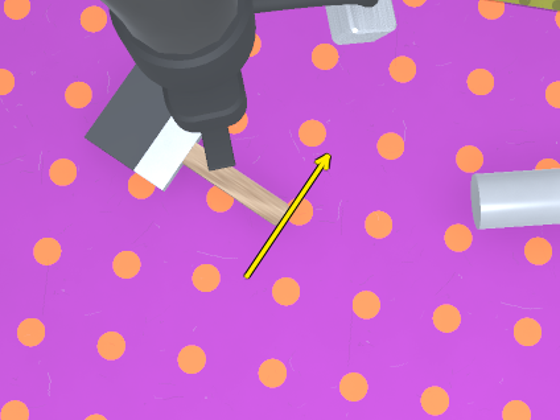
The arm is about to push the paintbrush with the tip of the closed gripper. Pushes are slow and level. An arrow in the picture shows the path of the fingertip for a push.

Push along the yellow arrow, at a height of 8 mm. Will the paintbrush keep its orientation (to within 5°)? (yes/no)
no
